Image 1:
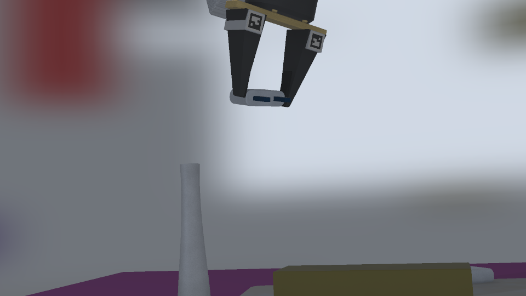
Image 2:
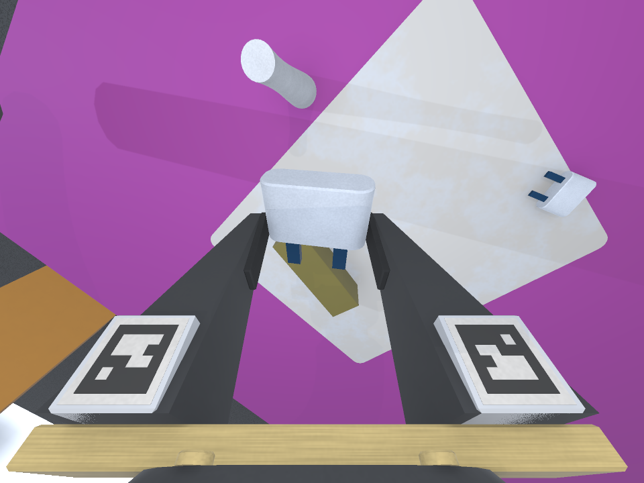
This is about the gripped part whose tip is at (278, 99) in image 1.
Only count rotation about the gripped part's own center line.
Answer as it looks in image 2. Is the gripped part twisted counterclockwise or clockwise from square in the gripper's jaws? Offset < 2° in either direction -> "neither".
clockwise
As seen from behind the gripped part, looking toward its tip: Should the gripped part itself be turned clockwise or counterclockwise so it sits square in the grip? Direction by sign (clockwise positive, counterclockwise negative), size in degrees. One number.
-9
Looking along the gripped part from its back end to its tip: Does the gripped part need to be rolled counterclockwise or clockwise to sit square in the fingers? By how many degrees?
9° counterclockwise
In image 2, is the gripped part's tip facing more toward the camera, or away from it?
away
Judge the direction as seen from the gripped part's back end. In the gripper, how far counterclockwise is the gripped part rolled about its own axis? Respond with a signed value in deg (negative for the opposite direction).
-9
